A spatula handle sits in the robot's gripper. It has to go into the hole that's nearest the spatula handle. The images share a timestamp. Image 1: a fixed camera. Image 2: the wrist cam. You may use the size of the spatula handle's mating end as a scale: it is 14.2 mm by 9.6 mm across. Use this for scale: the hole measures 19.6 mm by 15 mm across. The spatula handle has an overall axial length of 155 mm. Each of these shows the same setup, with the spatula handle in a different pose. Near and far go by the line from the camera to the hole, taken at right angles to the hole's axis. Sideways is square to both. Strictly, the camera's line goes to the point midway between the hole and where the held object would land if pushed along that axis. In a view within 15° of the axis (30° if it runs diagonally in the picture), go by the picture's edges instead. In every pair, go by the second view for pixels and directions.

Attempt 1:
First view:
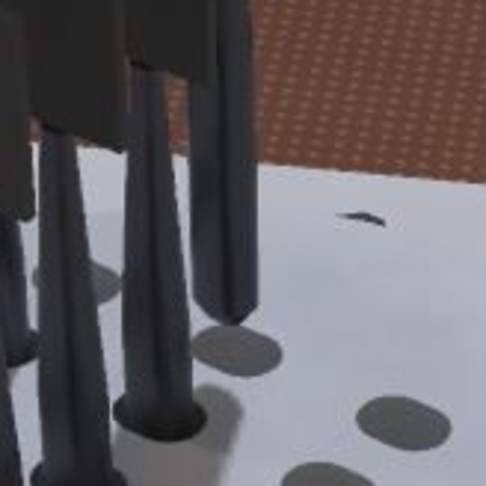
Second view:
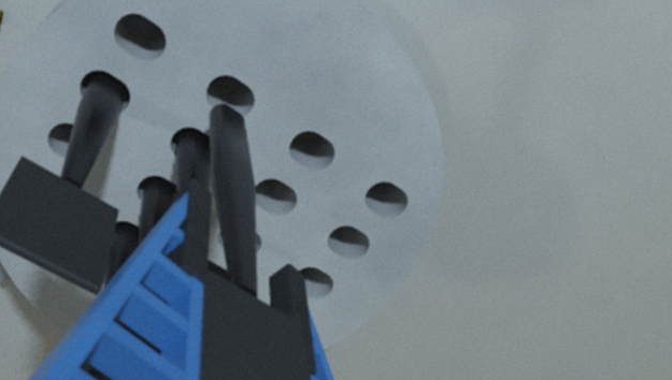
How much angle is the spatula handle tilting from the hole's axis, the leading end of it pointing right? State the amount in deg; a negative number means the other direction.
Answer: 0
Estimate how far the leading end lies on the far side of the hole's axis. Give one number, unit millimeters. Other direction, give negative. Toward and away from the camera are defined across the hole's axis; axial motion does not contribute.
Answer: 3.1
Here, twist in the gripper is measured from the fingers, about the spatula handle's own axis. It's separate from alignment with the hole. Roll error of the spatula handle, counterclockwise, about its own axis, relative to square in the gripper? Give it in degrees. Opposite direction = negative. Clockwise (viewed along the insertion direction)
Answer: 10
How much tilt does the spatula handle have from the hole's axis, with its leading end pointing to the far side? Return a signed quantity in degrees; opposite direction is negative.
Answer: 0
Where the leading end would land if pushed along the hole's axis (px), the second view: (225, 105)
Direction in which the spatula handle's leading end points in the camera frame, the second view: [-0.06, -0.48, 0.88]

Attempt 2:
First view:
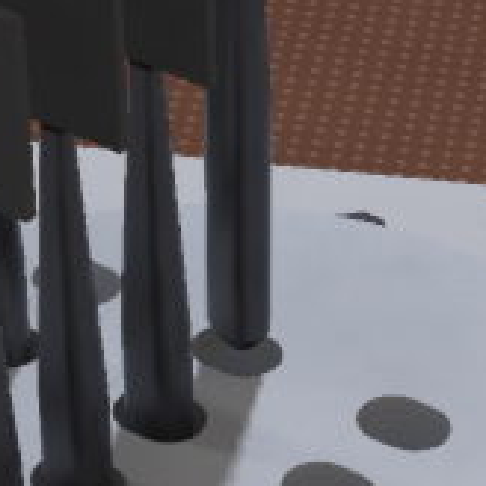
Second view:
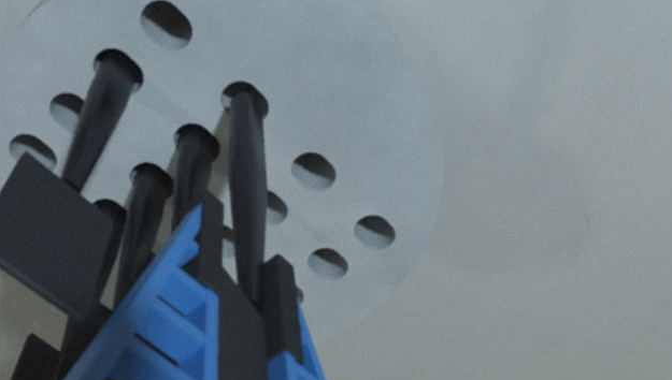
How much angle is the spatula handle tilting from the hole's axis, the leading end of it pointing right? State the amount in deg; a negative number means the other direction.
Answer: -1
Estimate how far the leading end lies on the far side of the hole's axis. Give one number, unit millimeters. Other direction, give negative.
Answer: -0.6
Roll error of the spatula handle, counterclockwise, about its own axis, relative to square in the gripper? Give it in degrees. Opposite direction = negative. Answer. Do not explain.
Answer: -12
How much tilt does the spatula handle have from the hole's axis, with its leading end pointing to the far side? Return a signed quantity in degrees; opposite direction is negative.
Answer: 1
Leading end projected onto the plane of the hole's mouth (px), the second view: (246, 102)
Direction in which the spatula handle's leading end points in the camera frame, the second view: [-0.01, -0.54, 0.84]

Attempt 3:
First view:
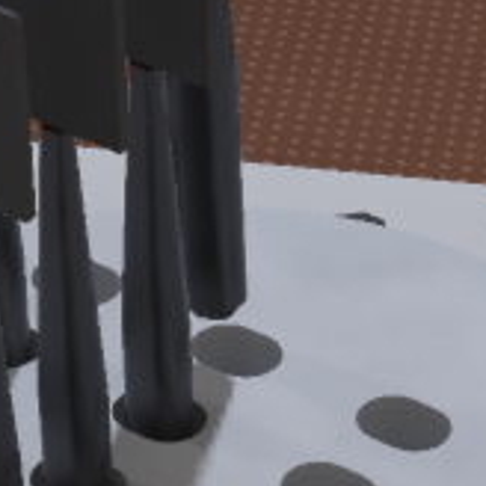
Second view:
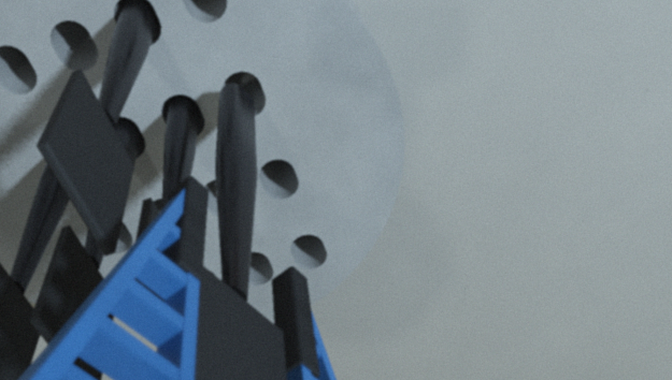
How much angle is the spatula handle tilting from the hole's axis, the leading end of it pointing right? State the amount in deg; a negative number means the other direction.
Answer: 1
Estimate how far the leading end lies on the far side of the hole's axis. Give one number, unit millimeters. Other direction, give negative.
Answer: -3.8
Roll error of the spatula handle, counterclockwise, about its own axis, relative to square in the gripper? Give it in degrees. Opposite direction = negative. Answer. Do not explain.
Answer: 0
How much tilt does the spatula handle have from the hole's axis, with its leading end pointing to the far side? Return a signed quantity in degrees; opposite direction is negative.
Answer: 1
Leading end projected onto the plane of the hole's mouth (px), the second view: (236, 86)
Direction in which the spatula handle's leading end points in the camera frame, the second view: [-0.01, -0.54, 0.84]

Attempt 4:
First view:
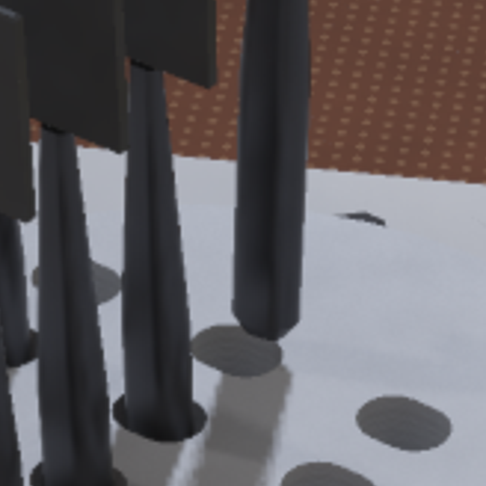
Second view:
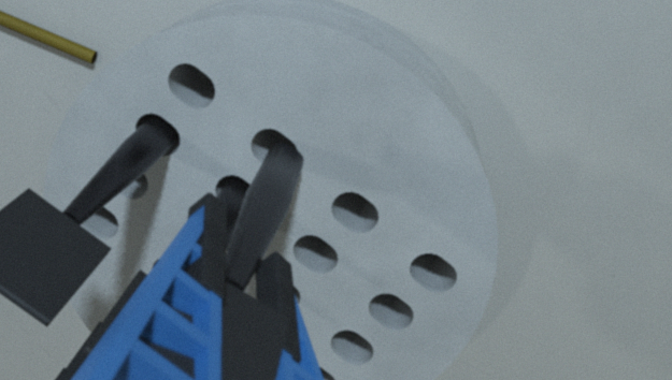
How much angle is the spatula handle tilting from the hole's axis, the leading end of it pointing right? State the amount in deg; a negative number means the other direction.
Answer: 0
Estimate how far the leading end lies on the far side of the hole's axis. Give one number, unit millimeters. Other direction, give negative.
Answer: -2.4
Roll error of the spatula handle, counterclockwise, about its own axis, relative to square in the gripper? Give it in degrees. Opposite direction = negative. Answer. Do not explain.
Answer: 19
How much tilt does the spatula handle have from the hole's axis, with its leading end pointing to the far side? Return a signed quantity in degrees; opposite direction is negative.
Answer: 6
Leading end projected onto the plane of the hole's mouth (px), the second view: (289, 151)
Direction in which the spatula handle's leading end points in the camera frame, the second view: [0.17, -0.34, 0.93]

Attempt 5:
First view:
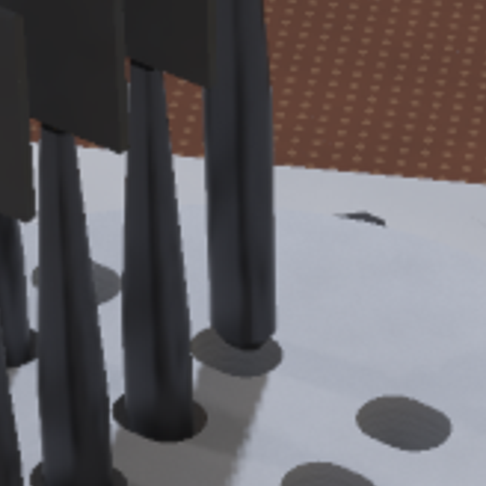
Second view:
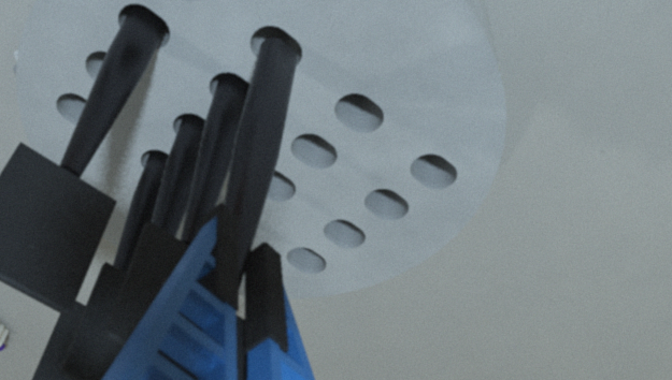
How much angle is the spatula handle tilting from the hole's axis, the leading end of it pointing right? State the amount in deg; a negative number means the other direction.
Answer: 0
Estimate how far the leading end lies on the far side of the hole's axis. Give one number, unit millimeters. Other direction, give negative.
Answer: -1.5
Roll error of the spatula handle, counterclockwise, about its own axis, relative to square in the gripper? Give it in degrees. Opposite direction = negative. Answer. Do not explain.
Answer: 8
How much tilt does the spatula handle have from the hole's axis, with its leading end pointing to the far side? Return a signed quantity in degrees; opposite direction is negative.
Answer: 0
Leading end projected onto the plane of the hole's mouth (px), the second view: (280, 46)
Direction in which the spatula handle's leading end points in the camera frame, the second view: [0.15, -0.69, 0.71]
